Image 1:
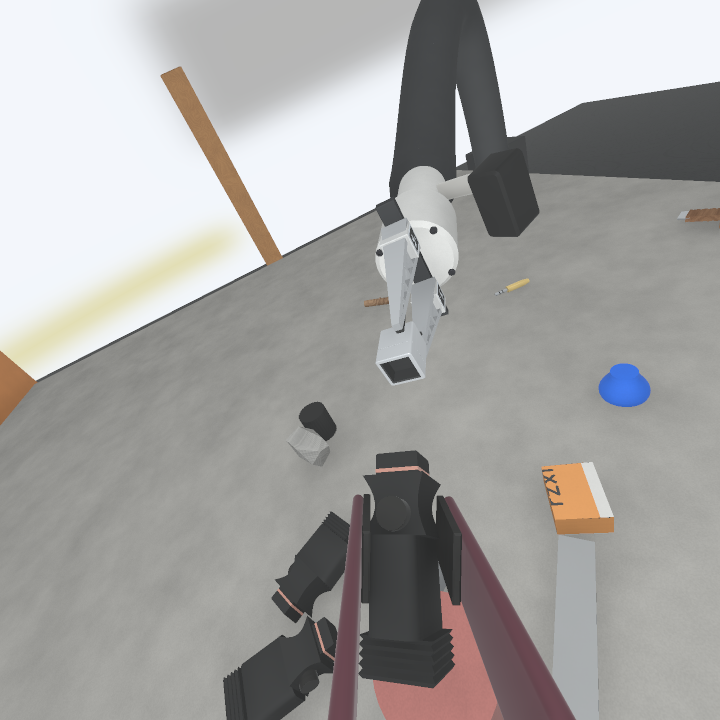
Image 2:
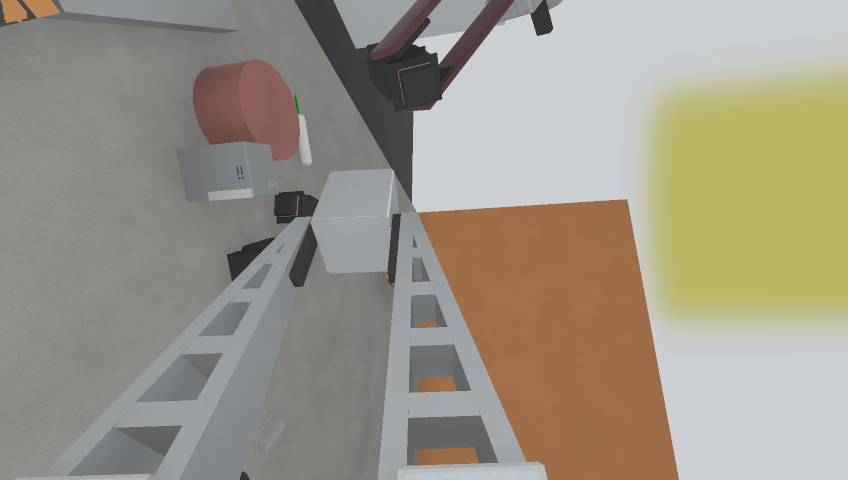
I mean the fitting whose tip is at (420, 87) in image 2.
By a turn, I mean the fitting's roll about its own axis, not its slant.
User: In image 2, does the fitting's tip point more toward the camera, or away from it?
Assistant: toward

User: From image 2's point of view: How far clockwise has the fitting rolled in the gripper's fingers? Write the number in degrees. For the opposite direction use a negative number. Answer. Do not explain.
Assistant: 23.4

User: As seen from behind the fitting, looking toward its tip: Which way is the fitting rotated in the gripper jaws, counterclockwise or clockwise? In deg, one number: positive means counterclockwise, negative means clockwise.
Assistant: 23.4

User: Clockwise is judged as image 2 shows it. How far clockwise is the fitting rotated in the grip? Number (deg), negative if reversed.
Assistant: 23.4
